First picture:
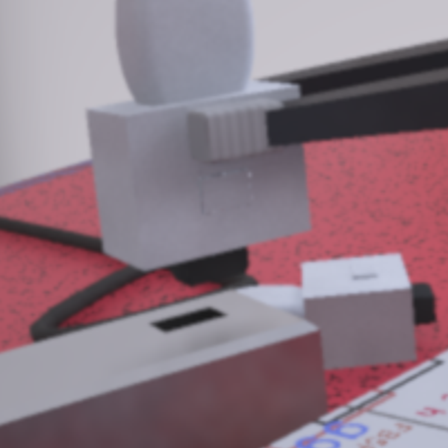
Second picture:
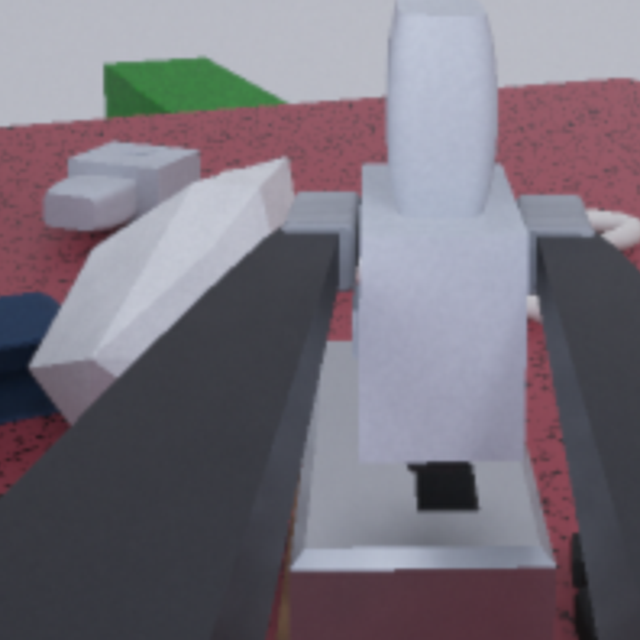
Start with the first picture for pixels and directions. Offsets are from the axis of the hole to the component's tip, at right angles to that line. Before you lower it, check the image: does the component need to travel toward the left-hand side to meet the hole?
Yes
